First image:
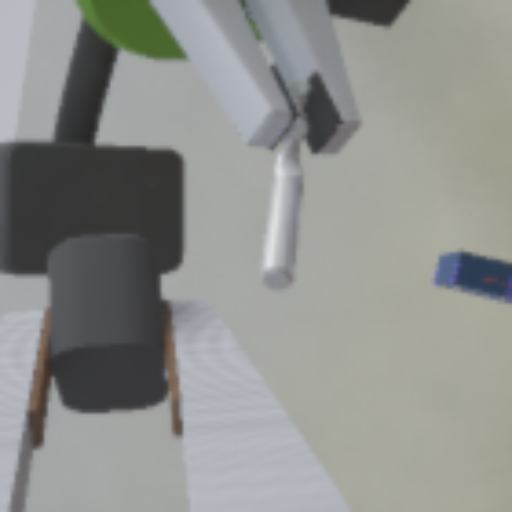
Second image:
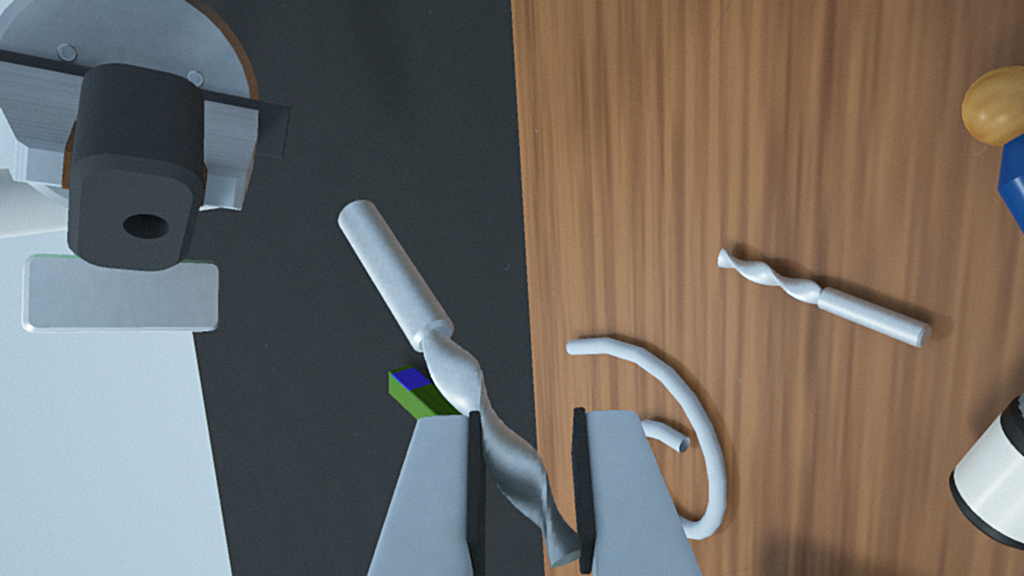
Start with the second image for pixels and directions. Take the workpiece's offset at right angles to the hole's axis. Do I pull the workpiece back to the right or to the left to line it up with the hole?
left
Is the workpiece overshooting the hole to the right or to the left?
right
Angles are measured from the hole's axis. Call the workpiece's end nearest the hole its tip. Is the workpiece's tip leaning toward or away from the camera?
It's leaning away from the camera.
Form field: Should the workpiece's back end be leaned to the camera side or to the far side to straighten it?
The back end should be leaned 13° to the far side.
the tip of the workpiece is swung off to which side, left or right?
left
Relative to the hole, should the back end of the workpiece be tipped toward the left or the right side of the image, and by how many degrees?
Toward the left side, 16 degrees
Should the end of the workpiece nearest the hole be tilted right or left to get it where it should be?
right
